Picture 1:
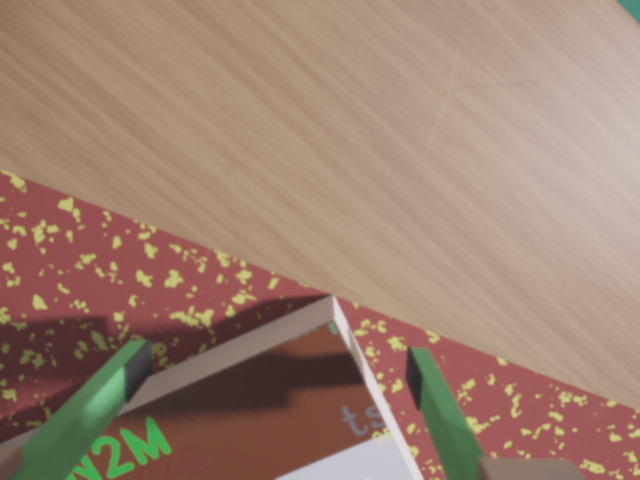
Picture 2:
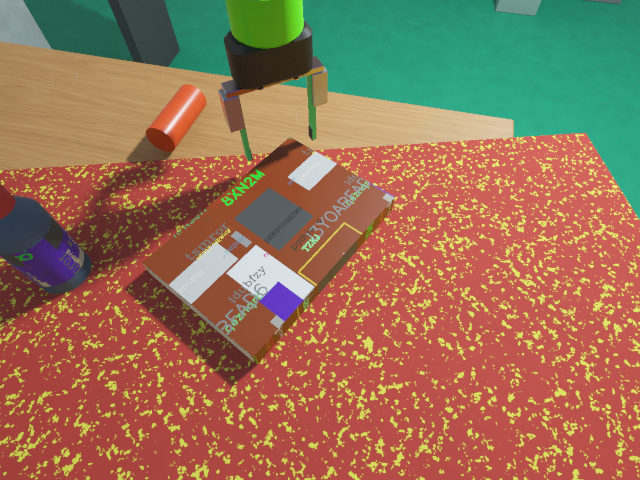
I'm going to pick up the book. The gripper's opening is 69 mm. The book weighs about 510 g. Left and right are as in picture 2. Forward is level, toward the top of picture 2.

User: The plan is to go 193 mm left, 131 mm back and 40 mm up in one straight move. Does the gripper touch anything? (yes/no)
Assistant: yes
